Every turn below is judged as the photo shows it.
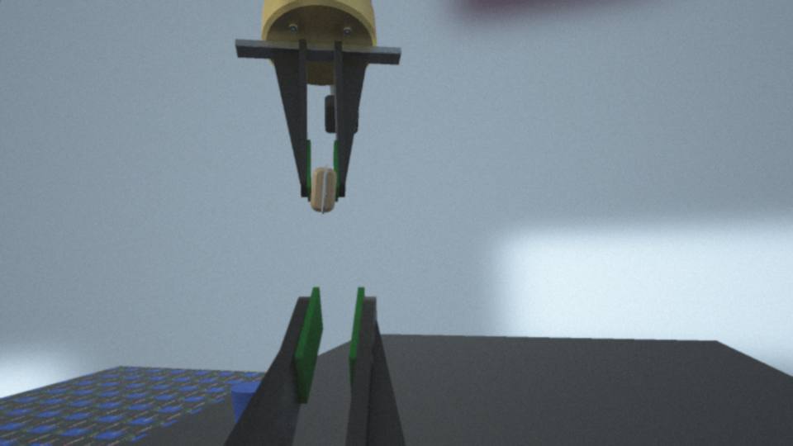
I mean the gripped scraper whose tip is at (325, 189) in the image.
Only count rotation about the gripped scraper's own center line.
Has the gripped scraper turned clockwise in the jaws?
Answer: yes
